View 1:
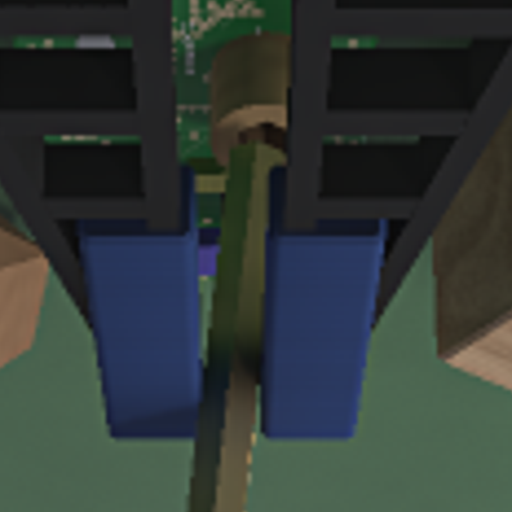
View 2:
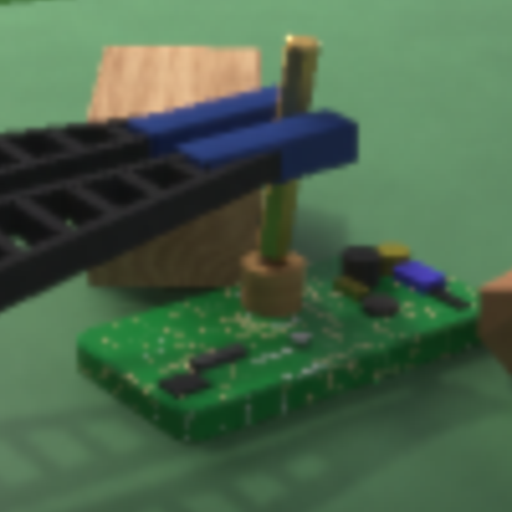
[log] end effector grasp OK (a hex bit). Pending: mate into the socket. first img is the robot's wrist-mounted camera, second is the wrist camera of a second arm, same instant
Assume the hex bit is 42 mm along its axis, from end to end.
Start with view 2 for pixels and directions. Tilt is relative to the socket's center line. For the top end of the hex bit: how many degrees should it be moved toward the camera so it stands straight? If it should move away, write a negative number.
-3.1°
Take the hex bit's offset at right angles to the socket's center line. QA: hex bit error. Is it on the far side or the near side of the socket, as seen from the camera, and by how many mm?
Near side, 1.3 mm
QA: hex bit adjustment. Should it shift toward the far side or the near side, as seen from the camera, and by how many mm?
Far side, 1.3 mm
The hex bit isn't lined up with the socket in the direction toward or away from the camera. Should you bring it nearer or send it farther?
Farther
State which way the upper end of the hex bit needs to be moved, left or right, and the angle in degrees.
Left, 6.0 degrees
